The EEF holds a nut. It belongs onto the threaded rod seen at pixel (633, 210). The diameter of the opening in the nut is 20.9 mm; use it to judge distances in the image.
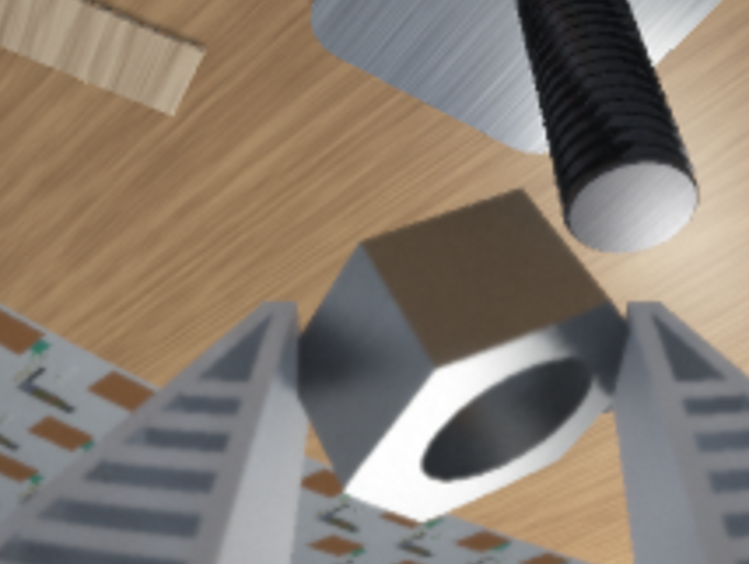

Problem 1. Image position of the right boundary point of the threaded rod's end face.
[696, 197]
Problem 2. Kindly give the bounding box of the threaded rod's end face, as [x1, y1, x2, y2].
[569, 163, 696, 252]
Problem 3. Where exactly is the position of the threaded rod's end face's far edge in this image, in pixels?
[636, 251]
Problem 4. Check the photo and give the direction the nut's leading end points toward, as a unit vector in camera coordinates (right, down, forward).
[-0.47, -0.58, 0.67]
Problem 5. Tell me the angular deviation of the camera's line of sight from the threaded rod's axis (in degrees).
49
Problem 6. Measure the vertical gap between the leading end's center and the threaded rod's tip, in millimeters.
20.3
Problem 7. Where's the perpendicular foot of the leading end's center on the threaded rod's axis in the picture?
[666, 328]
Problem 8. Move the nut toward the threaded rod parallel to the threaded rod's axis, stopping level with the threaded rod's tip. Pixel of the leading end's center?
[424, 182]
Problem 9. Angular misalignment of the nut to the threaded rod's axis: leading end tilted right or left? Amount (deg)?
23° left
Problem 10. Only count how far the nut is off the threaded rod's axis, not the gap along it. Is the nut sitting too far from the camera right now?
No
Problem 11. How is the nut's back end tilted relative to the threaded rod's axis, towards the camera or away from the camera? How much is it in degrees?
6° away
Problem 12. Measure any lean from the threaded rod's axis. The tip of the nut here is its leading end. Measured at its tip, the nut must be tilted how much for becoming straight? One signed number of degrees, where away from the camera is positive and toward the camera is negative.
+6°
